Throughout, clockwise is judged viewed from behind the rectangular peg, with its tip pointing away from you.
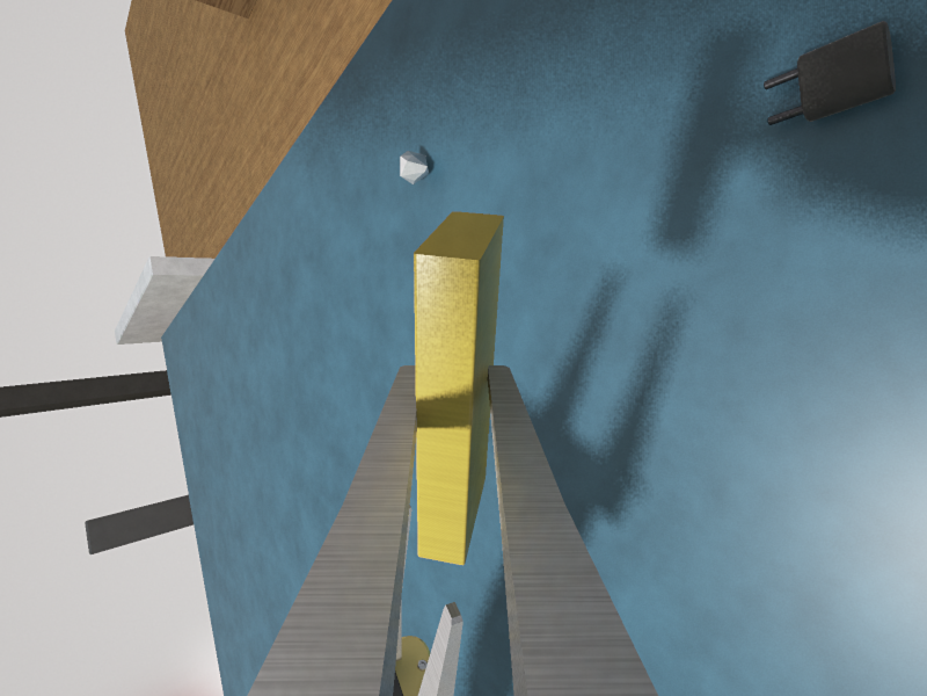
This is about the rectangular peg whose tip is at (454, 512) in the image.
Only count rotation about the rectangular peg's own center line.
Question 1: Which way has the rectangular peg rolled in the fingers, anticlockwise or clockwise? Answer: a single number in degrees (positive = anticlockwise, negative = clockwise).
-12
